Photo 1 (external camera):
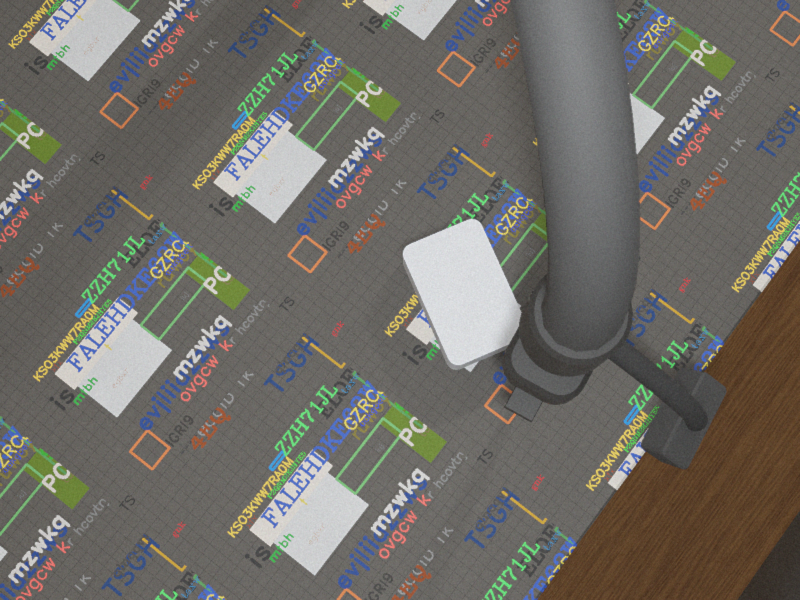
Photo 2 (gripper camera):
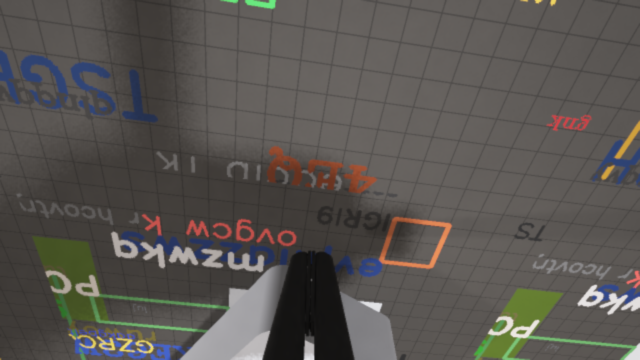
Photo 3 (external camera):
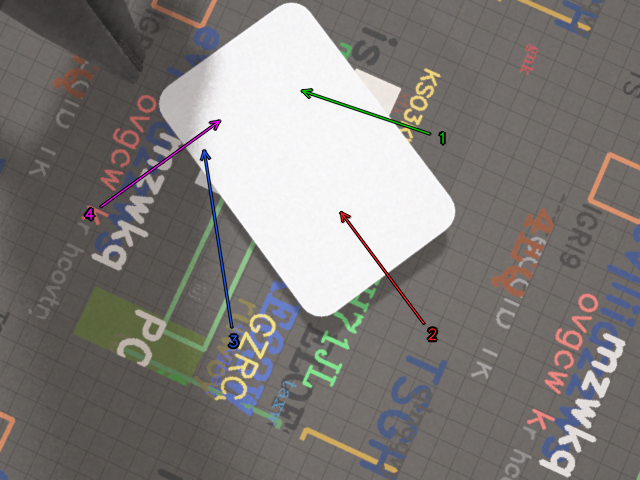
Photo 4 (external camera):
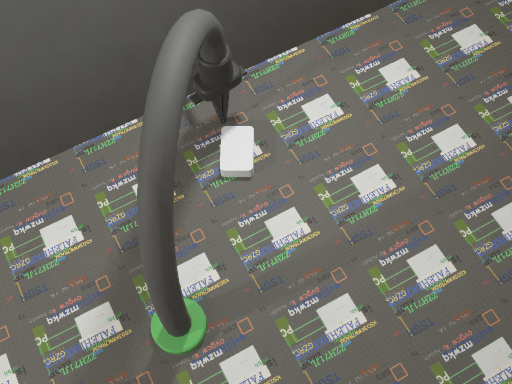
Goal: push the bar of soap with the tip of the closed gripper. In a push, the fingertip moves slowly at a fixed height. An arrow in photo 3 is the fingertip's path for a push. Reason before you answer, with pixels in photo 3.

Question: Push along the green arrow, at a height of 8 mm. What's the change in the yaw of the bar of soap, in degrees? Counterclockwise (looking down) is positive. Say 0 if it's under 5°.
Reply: Center of mass: (307, 164)
Path: (429, 133) to (302, 91)
Looking along the push, its line passes 26 mm right of the center of mass.
Pushing on the right turns it counterclockwise.
Answer: 20
